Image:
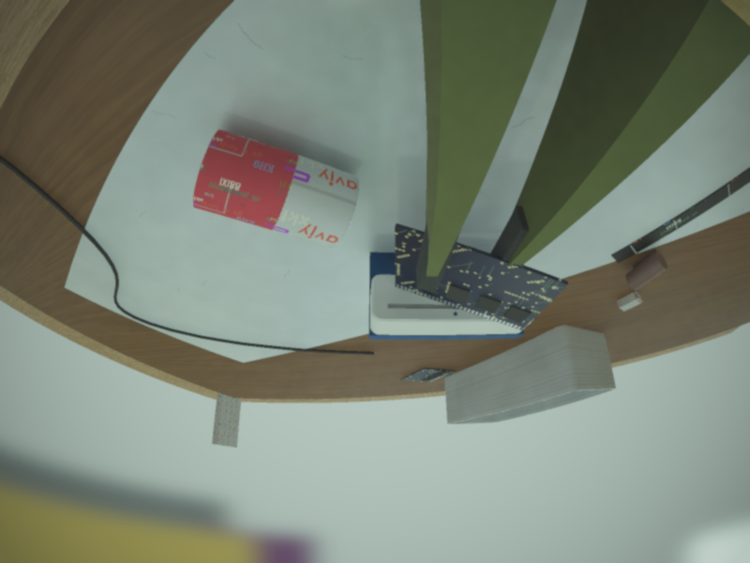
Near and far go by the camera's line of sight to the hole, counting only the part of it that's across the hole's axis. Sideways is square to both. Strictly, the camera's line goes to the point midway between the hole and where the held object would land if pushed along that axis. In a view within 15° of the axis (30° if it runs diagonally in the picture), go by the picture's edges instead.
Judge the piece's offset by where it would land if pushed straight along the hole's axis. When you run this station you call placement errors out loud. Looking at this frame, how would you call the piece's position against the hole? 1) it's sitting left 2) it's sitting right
2
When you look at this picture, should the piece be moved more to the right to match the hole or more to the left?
left
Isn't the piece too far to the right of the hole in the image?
Yes
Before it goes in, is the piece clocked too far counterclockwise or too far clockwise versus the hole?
clockwise
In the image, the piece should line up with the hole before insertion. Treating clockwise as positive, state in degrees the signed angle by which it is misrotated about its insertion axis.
+23°
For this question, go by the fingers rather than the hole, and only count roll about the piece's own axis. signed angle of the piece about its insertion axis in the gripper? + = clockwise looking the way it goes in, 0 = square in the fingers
+22°
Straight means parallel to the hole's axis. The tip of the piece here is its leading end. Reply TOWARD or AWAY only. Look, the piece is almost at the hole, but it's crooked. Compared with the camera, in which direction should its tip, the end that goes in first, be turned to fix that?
TOWARD
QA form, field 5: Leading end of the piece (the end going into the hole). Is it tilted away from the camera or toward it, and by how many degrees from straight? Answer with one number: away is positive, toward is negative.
7°
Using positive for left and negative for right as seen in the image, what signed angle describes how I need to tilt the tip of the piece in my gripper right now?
3°
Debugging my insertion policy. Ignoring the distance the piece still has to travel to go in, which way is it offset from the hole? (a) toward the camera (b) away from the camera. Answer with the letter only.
a
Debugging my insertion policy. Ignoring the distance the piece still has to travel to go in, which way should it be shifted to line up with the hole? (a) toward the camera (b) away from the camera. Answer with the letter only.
b
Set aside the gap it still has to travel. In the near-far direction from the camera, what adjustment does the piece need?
Move it farther from the camera.
